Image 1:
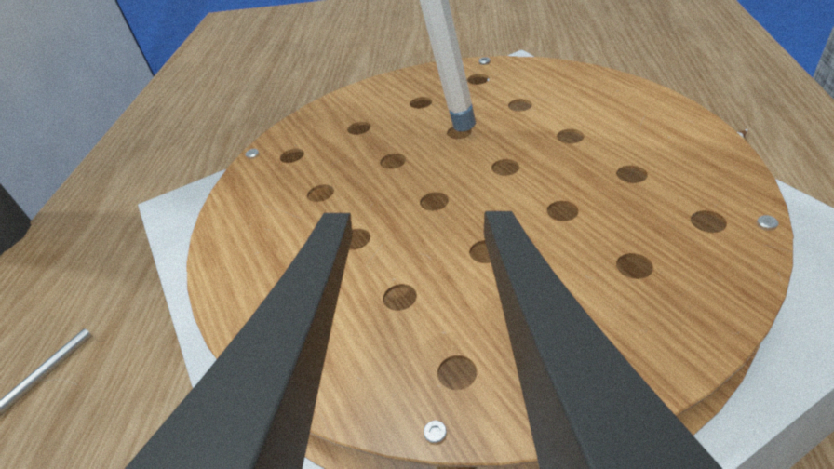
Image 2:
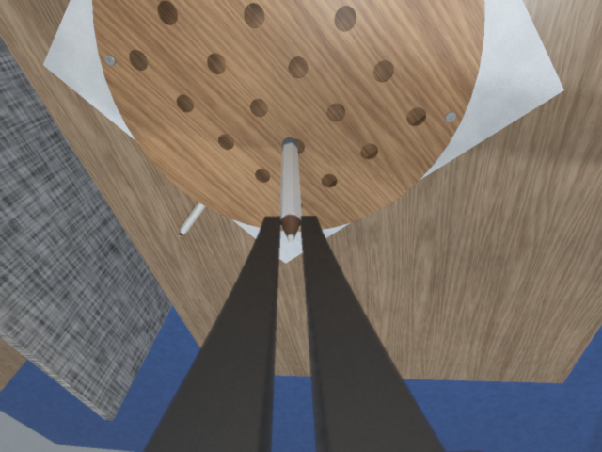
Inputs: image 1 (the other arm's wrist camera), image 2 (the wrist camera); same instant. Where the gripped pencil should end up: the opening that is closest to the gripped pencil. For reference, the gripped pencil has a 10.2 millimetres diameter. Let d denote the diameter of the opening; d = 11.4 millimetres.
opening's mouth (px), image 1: (459, 131)
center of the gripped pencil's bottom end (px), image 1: (465, 126)
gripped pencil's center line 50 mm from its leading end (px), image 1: (437, 14)
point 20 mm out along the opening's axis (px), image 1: (455, 91)
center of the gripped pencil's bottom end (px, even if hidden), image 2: (289, 144)
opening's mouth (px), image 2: (296, 146)
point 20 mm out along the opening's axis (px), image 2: (292, 160)
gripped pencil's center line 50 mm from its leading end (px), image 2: (290, 180)
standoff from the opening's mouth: 5.7 mm
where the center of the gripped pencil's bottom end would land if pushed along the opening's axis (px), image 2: (290, 140)
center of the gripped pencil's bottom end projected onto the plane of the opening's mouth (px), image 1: (465, 137)
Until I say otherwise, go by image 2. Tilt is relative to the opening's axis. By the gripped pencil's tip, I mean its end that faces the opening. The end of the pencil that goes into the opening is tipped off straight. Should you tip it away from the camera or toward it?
toward
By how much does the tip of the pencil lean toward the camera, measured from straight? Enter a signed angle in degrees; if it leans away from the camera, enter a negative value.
-4°
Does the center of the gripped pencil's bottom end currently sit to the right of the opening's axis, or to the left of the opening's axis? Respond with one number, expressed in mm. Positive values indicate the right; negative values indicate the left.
-4.7
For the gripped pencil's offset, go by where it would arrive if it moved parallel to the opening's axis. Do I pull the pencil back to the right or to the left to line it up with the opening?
right
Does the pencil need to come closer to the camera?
No.
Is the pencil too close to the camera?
Yes.
